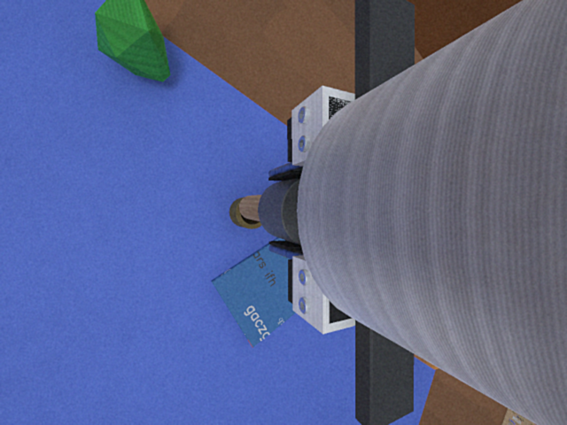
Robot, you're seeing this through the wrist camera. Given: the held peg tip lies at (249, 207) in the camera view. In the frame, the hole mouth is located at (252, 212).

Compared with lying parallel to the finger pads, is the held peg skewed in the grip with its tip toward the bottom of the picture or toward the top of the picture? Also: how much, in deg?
2° up
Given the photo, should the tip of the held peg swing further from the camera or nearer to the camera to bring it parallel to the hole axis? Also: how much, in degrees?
2° further
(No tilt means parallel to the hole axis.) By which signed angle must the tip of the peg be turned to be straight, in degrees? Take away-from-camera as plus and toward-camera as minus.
+2°
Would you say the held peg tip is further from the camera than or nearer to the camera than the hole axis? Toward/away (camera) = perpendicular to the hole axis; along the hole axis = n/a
nearer
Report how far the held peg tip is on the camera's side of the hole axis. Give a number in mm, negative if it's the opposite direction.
+3
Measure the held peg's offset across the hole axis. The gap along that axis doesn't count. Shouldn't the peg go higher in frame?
No
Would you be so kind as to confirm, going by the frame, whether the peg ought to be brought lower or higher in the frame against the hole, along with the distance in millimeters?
Lower, 4 mm
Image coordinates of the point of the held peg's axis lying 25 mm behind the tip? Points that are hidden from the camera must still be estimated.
(263, 208)
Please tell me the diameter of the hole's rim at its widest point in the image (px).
24
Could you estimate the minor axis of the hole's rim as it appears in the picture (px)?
23
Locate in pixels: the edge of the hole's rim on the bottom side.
(252, 224)
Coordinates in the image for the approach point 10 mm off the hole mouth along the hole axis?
(256, 212)
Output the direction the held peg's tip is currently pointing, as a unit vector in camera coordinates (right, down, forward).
[-0.41, -0.05, 0.91]
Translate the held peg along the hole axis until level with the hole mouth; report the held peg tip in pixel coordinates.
(248, 207)
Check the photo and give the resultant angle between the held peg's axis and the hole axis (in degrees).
3
